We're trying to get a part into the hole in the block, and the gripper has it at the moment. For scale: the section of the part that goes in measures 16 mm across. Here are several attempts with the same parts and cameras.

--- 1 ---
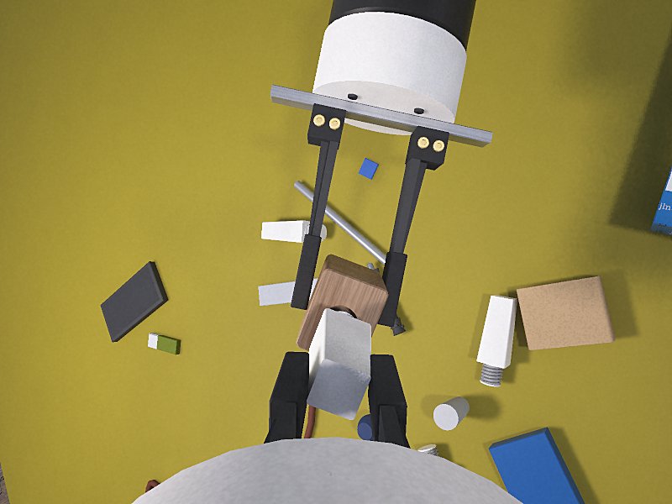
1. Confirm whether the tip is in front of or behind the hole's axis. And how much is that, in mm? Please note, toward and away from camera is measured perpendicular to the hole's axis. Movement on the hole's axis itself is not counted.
0.0 mm
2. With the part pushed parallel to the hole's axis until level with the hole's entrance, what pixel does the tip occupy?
(340, 323)

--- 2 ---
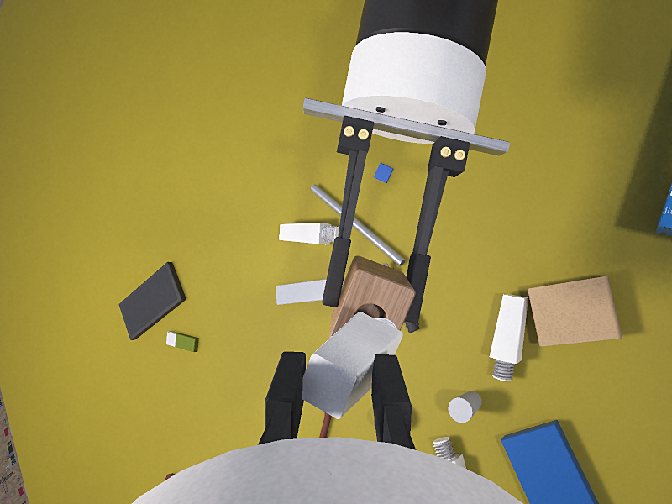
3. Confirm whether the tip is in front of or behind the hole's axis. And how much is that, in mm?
in front, 0.6 mm
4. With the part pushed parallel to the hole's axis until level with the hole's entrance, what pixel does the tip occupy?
(378, 317)

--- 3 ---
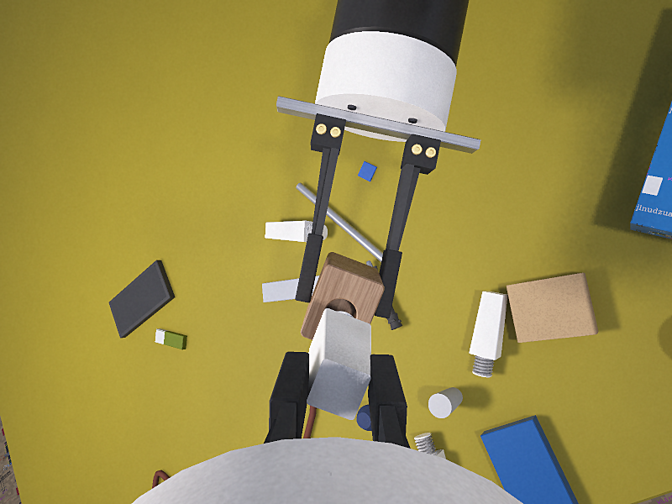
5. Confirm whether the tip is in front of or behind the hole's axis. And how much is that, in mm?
in front, 2.0 mm
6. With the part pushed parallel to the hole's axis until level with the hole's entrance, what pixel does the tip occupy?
(340, 310)

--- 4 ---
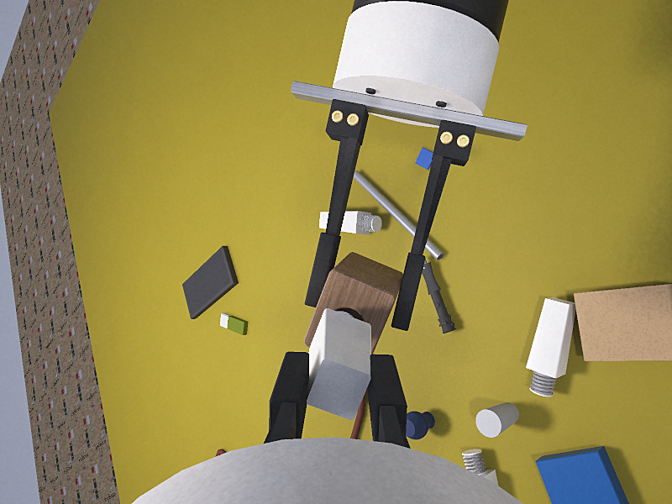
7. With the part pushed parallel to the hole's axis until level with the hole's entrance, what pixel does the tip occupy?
(341, 324)

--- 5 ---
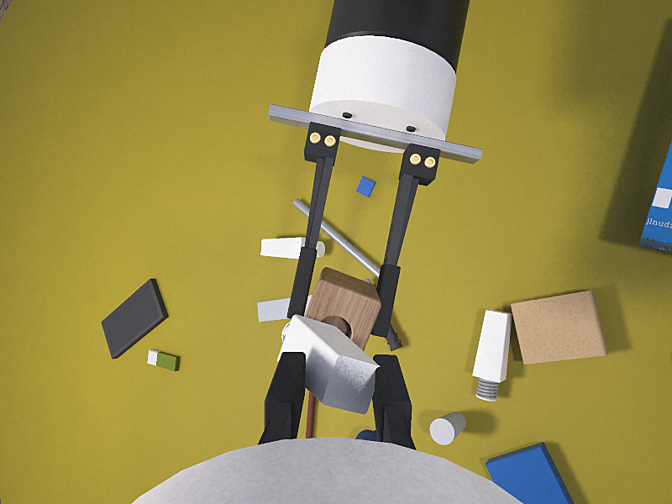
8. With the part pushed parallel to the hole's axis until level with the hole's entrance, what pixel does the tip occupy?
(300, 327)

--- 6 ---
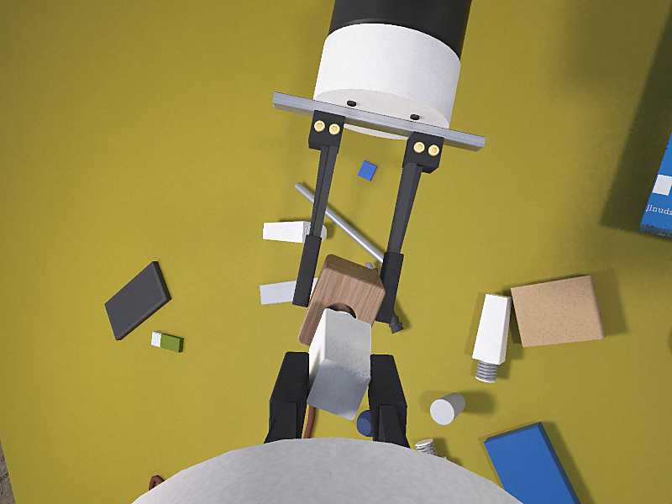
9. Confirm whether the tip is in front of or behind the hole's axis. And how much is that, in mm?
in front, 1.6 mm
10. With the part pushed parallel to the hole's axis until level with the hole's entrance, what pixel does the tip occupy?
(340, 316)
